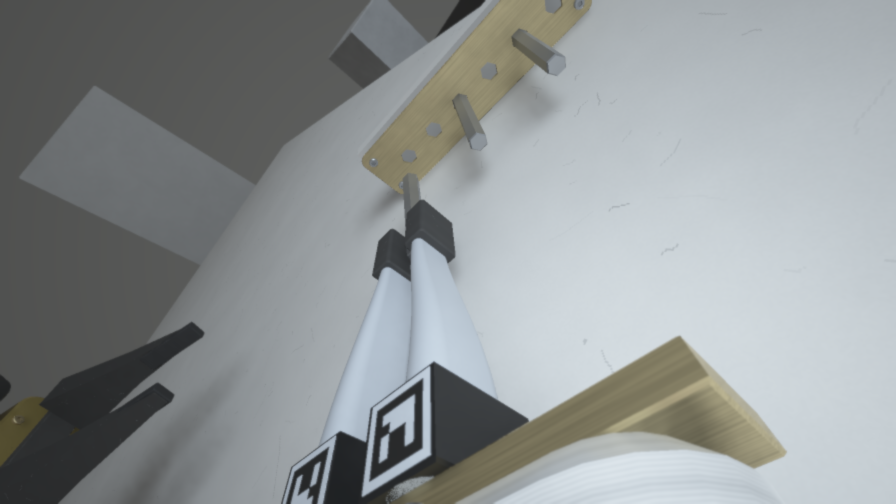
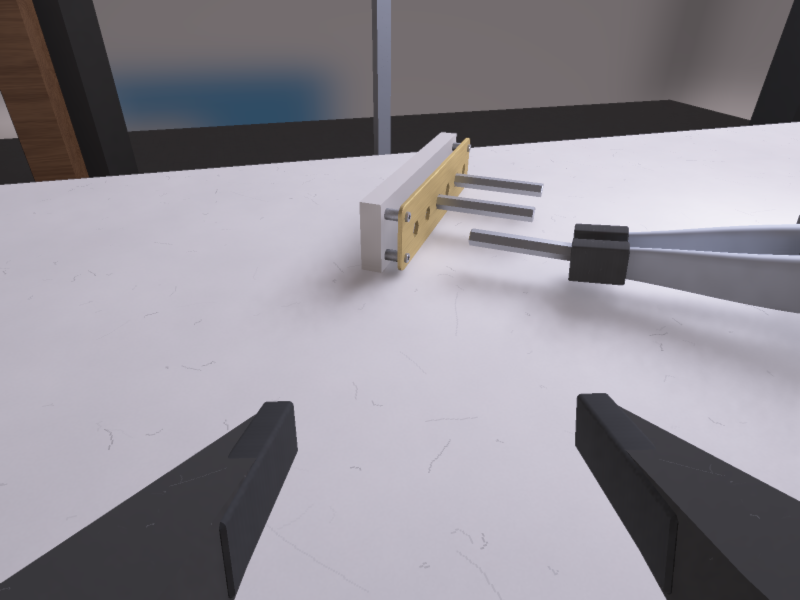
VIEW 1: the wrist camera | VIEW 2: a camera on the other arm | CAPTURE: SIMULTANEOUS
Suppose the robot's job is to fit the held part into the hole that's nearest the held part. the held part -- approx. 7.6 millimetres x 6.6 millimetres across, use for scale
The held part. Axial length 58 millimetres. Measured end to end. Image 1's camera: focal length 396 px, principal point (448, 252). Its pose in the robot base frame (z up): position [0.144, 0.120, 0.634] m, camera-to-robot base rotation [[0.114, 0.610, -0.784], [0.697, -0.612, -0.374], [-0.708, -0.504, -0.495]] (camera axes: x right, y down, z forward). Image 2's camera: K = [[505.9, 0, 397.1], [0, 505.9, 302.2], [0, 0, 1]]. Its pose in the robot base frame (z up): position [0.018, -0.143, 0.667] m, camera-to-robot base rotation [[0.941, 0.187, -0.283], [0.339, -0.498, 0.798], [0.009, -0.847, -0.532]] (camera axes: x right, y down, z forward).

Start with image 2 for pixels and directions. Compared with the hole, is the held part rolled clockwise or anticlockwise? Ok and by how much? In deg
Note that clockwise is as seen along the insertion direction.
0.0°
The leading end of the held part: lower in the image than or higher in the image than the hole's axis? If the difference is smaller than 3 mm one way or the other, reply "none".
none
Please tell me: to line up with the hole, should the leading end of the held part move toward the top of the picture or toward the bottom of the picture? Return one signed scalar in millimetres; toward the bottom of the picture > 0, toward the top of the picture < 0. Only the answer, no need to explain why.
0.3
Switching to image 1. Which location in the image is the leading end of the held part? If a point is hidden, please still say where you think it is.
(410, 179)
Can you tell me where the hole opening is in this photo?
(409, 156)
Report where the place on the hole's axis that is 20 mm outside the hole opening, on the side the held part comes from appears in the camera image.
(410, 174)
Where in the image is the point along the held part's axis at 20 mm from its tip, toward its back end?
(412, 201)
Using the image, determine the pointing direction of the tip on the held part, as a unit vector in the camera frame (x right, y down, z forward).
[-0.12, -0.61, 0.78]
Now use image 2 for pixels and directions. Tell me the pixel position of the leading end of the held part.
(470, 236)
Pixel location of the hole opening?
(416, 228)
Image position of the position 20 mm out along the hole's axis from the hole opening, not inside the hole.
(458, 235)
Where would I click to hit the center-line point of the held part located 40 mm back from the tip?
(563, 251)
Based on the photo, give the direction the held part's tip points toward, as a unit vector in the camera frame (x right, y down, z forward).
[-0.94, -0.19, 0.28]
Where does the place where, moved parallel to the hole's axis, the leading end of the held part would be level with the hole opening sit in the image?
(416, 228)
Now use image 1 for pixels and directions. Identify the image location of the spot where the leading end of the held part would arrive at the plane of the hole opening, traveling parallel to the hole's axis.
(408, 156)
